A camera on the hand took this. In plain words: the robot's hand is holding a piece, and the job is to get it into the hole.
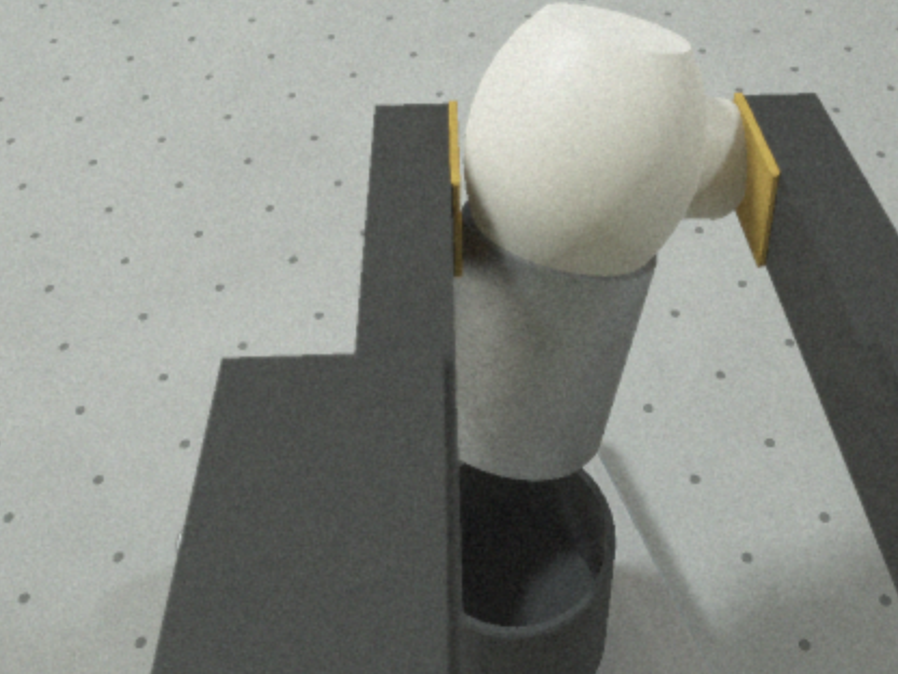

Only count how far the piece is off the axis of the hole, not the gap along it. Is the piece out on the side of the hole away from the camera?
Yes

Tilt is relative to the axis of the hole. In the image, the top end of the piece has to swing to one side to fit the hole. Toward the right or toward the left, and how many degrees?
Toward the left, 15°

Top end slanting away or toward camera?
away

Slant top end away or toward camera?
toward
